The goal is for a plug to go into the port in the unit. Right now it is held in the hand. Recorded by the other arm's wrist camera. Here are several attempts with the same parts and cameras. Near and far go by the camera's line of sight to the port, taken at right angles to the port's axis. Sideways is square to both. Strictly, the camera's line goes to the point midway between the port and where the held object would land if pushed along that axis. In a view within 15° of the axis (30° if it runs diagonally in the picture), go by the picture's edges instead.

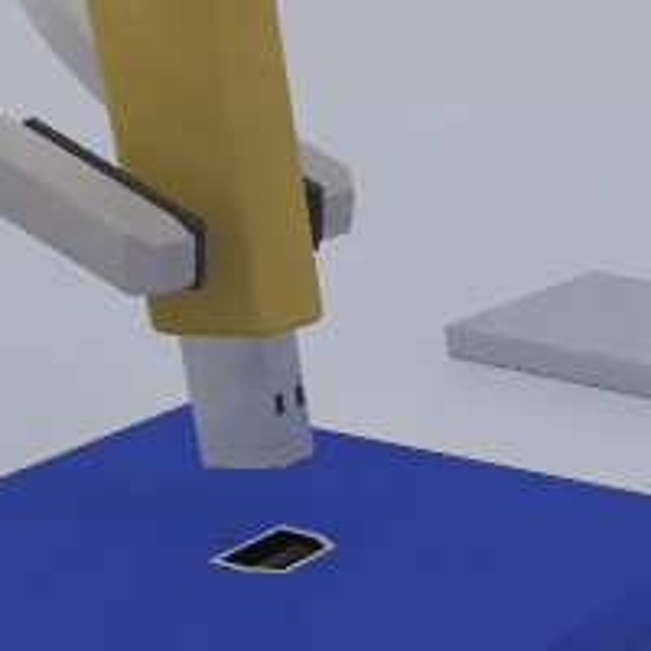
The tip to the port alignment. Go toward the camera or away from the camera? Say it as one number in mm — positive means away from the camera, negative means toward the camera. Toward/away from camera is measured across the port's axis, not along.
4.4
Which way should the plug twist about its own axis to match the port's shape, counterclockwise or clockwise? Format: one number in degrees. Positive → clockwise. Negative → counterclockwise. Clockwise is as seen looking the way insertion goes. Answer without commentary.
16
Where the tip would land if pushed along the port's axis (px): [289, 567]
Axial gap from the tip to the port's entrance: 10.8 mm

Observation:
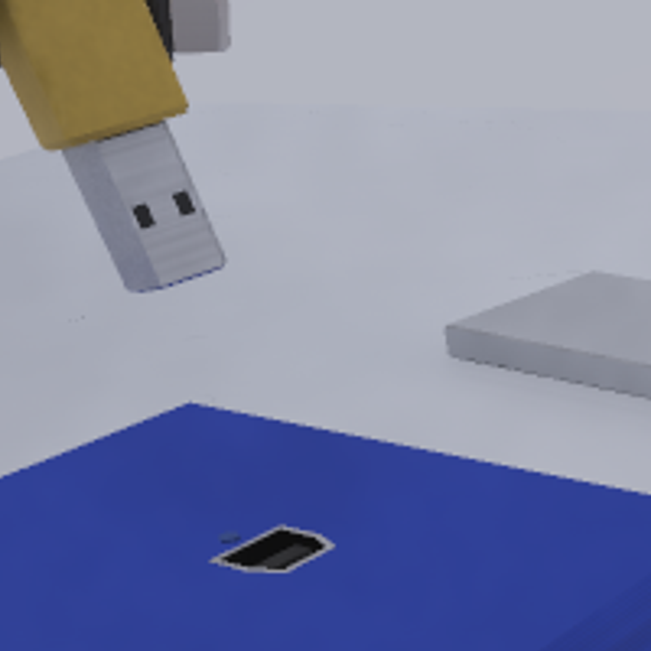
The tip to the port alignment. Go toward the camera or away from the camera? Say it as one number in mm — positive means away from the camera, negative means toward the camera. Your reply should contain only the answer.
2.8
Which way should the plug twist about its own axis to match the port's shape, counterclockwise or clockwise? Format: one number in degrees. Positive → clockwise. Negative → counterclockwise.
-23
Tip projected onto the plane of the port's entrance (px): [256, 566]
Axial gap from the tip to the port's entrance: 27.4 mm

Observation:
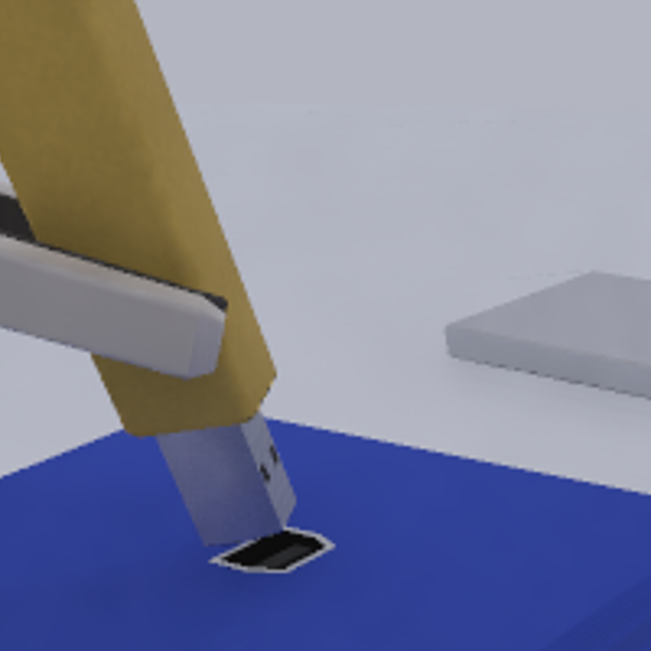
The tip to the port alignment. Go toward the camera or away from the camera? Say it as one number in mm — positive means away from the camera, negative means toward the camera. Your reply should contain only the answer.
2.1
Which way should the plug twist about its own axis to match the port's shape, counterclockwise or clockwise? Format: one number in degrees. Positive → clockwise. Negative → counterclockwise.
30
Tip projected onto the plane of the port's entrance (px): [264, 562]
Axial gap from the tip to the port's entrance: 4.2 mm

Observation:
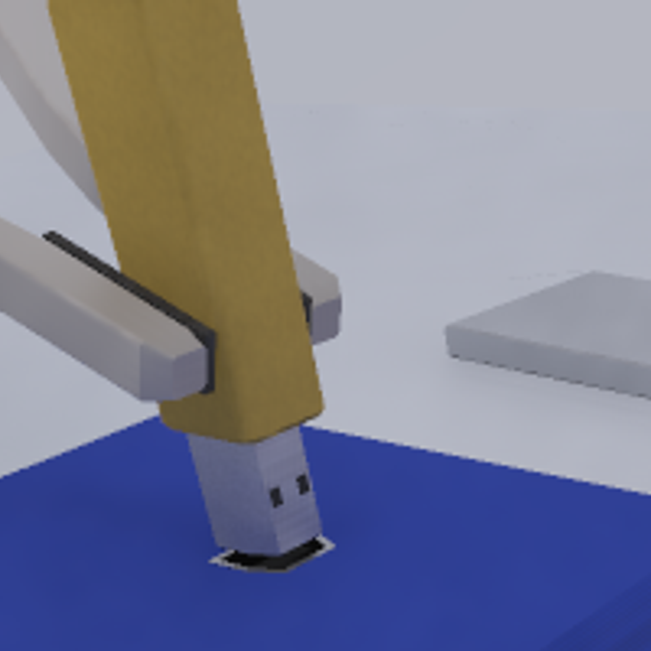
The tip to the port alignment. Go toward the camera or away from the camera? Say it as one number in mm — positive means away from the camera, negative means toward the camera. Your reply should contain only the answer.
0.0
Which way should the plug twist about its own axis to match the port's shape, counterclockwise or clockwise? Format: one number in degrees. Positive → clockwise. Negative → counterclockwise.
0
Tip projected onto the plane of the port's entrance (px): [278, 551]
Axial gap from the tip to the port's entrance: 1.3 mm

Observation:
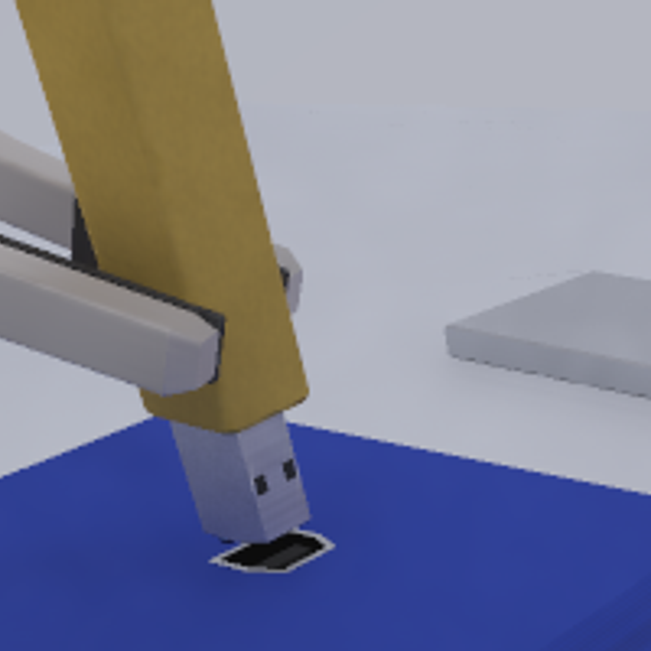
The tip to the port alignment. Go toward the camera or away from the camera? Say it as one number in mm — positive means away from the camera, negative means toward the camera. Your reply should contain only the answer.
1.4
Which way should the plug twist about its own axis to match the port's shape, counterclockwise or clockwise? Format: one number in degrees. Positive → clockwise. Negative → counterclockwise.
-2
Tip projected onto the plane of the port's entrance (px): [271, 558]
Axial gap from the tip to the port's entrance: 3.5 mm

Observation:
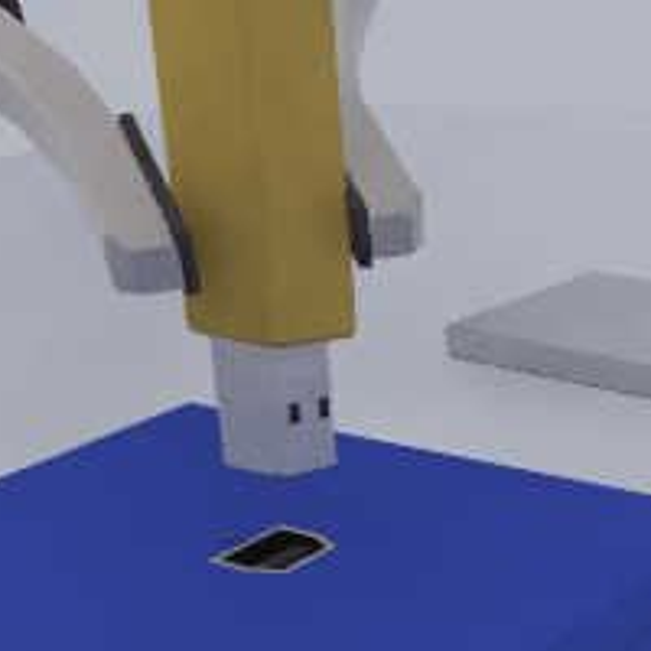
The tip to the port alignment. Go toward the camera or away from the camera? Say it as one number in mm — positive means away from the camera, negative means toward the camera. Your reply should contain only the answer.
2.9
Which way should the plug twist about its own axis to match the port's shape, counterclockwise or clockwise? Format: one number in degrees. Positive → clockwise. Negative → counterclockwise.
-1
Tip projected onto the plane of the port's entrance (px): [308, 558]
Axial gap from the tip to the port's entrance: 9.5 mm

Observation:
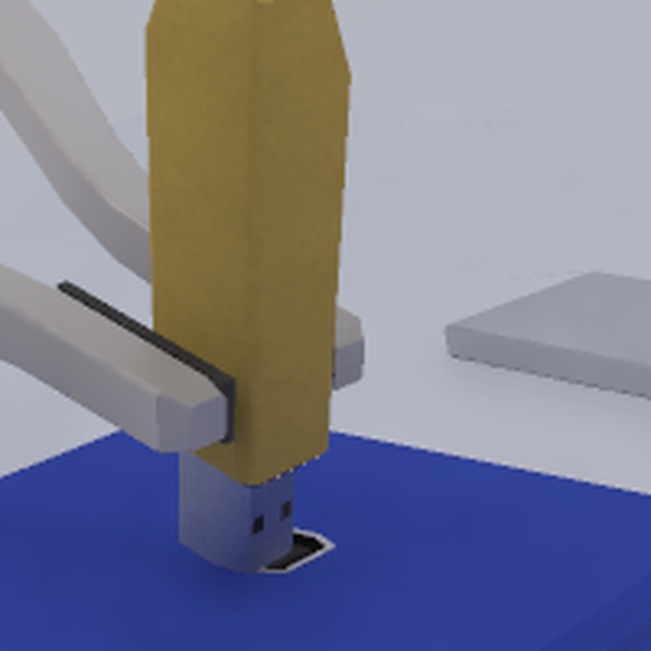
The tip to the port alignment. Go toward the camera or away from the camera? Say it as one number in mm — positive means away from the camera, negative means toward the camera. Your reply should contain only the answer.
2.3
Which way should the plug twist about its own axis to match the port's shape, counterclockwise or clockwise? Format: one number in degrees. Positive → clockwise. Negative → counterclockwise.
0
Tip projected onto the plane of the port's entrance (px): [246, 566]
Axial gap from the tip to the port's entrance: 2.1 mm

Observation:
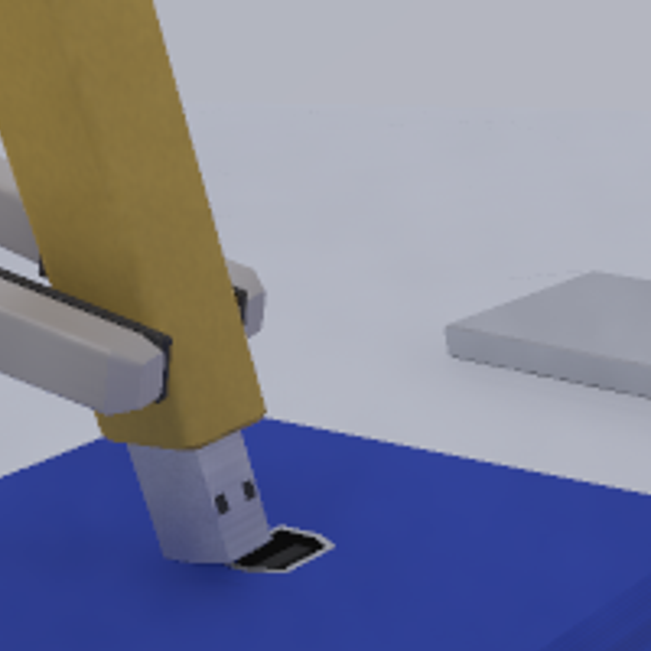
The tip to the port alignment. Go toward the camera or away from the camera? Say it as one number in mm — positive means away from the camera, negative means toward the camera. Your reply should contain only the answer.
0.8
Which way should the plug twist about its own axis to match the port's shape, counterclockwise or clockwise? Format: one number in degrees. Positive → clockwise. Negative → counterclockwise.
3
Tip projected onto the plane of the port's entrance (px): [227, 563]
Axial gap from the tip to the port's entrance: 1.6 mm
